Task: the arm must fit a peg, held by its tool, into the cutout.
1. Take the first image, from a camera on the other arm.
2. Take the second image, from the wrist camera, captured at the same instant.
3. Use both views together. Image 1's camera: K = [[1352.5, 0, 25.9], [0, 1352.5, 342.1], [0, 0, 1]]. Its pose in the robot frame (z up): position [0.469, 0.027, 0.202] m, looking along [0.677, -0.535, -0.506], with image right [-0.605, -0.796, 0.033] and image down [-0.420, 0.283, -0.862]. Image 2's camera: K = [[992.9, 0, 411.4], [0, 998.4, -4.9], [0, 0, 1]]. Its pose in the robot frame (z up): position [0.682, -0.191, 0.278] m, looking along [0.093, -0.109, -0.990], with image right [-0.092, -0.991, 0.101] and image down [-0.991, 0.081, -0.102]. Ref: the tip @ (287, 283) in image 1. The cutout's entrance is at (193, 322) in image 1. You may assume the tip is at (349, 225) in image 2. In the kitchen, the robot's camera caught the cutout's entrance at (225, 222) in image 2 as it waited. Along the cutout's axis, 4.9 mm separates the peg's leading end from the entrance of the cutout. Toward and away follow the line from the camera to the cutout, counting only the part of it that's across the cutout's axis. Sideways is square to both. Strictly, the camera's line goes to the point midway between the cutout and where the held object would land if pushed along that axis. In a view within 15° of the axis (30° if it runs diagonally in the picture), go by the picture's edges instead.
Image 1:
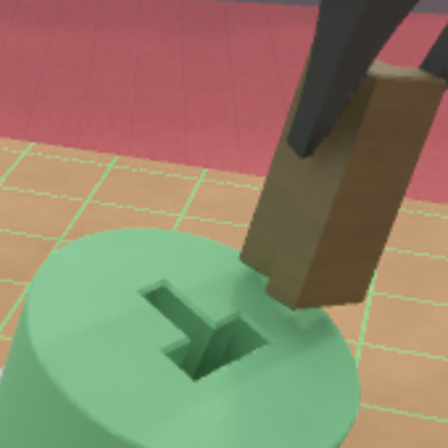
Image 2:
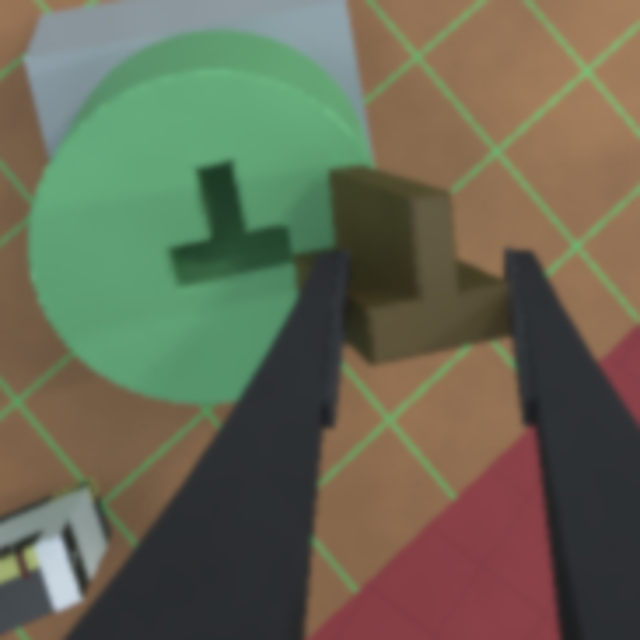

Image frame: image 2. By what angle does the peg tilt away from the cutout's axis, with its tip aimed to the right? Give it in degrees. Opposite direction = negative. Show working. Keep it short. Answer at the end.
Tip at (349, 225)
50 mm back along its center line: (428, 267)
If it were straight, that would be at (375, 346)
The difference has a component of 58.6 px to the right
At about 5.77 px/mm, that's 58.6 / 5.77 = 10.2 mm
Its tail end leans asin(10.2 / 50) = 12° that way, so its tip points to the left
Final answer: -12
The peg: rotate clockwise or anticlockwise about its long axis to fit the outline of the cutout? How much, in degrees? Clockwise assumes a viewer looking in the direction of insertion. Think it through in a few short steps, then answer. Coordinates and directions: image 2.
Across its tip, its midline runs from (344, 169) to (354, 282)
Matched to the cutout, that would run from (337, 170) to (360, 281)
So it's rolled about 7° clockwise
Final answer: 7 deg anticlockwise
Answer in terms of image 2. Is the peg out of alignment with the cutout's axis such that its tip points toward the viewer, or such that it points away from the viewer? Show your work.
Tip at (349, 225)
50 mm back along its center line: (428, 267)
If it were straight, that would be at (375, 346)
The difference has a component of 64.3 px toward the viewer
At about 5.36 px/mm, that's 64.3 / 5.36 = 12.0 mm
Its tail end leans asin(12.0 / 50) = 14° that way, so its tip points away from the viewer
Final answer: Away
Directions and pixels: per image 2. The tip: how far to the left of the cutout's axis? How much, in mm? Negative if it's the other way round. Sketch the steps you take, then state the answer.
Tip at (349, 225), cutout at (225, 222)
Gap along the axis ≈ 4.9 mm
Pushed straight in, it lands at (347, 216)
Its miss has a component of 122.0 px to the right
Scale that way ≈ 4.52 px/mm
Offset = 122.0 / 4.52 = 27.0 mm
Final answer: -27.0
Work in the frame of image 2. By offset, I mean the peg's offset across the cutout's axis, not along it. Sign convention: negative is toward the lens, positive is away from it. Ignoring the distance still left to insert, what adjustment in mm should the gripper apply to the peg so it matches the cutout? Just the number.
-1.6
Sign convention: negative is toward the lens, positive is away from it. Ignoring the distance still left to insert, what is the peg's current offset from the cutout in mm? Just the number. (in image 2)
1.6
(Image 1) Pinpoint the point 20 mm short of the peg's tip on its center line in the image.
(315, 205)
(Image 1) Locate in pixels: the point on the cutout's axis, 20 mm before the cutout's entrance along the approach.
(221, 256)
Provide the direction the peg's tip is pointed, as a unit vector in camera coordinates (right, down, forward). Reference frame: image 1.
[-0.25, 0.88, 0.40]
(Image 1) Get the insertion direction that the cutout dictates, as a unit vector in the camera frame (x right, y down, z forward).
[-0.23, 0.71, 0.66]
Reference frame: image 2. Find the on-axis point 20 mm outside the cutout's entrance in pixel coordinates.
(222, 263)
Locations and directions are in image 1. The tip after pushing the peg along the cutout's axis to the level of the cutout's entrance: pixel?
(279, 298)
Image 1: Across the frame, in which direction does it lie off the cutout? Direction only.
right
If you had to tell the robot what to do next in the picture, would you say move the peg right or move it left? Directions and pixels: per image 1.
I'd say move it left.
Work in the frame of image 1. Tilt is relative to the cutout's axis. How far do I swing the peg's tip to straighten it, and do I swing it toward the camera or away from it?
18°, away from the camera
